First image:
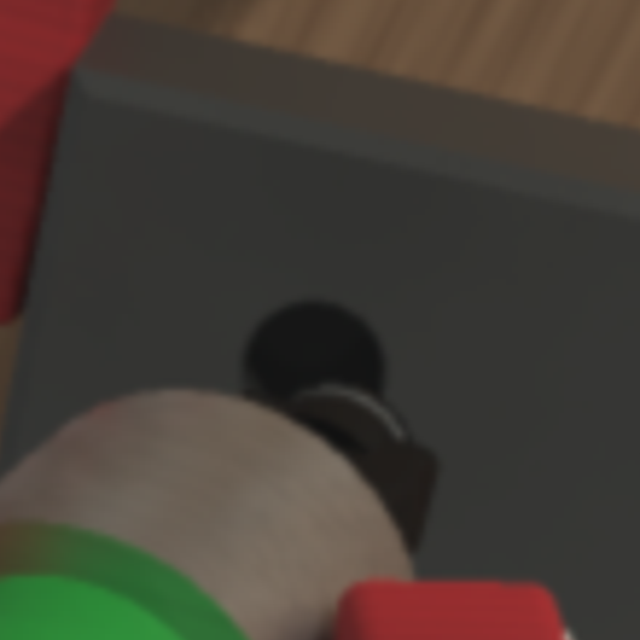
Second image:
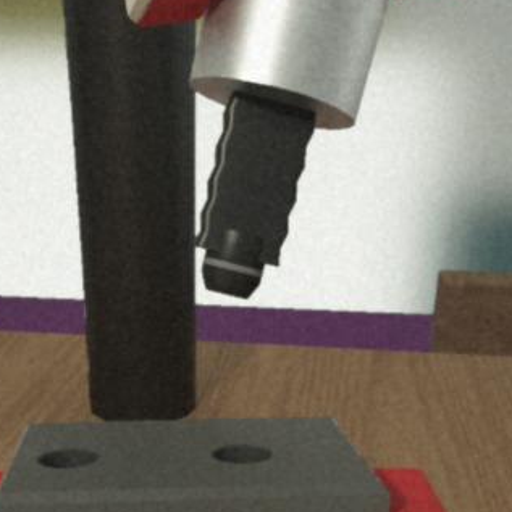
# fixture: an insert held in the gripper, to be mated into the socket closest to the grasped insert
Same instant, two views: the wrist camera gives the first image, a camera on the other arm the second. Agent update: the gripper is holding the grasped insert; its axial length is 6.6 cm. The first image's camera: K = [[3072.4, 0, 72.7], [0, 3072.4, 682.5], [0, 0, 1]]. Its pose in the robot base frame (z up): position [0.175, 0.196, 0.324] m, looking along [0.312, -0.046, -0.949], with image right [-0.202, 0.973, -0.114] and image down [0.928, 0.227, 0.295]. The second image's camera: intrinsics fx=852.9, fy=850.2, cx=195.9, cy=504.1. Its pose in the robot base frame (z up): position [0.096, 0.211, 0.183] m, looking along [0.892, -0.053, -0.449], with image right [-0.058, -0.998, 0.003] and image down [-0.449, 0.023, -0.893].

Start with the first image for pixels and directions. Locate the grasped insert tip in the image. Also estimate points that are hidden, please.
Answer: (354, 441)
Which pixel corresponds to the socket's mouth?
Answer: (312, 372)
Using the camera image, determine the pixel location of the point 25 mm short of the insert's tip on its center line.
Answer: (200, 608)
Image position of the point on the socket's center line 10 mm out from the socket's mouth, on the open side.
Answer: (304, 419)
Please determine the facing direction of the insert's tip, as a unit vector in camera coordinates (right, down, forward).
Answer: [0.38, -0.39, 0.84]
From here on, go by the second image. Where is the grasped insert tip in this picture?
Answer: (226, 295)
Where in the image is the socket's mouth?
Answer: (241, 453)
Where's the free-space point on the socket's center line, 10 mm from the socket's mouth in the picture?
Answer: (242, 389)
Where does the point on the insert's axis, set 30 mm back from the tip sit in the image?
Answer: (282, 60)
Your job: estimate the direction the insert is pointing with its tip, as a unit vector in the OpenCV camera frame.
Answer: [-0.23, 0.94, 0.26]
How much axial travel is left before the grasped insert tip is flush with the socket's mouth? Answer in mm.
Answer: 24 mm
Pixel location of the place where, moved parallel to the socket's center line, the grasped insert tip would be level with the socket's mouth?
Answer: (225, 462)
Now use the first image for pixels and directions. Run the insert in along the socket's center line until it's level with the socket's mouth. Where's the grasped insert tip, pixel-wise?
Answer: (370, 323)
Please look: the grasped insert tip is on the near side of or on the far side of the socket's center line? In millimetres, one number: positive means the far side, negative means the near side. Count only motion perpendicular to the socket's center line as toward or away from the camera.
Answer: -4
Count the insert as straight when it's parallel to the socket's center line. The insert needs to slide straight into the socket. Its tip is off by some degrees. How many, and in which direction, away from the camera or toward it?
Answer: 4 degrees, toward the camera.
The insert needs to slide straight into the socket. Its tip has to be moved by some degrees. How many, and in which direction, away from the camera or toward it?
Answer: 4 degrees, away from the camera.
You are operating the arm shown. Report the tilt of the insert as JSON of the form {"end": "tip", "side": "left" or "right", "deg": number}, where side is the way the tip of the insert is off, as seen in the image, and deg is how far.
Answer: {"end": "tip", "side": "right", "deg": 15}
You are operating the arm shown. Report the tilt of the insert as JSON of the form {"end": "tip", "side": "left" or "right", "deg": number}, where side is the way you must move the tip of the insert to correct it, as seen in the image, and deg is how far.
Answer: {"end": "tip", "side": "left", "deg": 15}
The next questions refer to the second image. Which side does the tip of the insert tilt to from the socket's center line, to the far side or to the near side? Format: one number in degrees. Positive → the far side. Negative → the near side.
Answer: -7
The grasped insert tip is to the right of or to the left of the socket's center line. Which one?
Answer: Left
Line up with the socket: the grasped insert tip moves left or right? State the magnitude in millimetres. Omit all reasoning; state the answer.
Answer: Right, 2 mm
